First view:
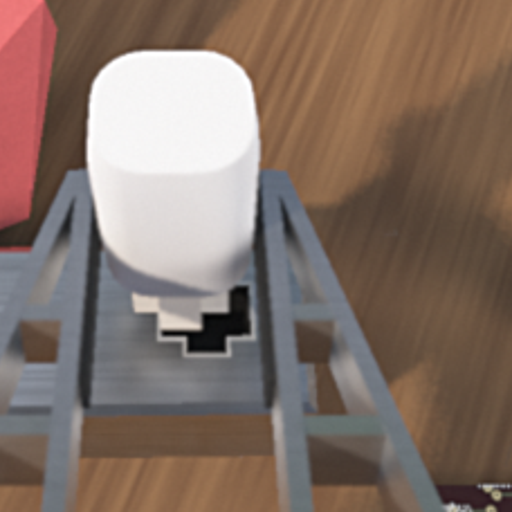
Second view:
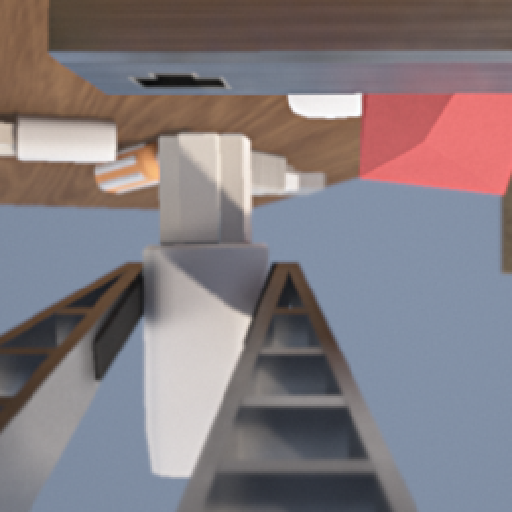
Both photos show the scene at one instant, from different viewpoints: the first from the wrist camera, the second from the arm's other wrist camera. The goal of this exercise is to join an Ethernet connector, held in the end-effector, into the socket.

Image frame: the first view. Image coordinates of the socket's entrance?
(205, 311)
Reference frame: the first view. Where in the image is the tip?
(181, 287)
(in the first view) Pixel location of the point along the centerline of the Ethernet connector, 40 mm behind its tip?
(173, 138)
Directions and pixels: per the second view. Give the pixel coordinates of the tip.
(205, 137)
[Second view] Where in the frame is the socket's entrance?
(181, 82)
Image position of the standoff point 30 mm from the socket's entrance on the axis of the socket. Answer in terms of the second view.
(178, 297)
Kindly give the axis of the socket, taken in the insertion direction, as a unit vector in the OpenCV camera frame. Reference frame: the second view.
[0.00, -1.00, 0.07]
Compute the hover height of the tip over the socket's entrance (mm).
8 mm
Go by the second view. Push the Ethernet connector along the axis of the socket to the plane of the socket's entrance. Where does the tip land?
(205, 83)
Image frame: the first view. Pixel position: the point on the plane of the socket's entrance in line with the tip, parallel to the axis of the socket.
(180, 306)
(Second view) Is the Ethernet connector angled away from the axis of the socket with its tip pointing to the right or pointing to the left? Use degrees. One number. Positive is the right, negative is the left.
-2
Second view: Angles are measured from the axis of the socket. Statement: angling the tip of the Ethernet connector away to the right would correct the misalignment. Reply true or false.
true
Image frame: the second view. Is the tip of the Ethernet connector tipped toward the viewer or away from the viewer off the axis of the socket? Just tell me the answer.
toward
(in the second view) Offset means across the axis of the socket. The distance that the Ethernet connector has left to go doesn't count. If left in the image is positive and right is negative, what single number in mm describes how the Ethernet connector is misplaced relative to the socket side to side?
-3 mm
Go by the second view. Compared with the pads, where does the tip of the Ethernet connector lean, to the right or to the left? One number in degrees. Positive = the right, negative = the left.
-1
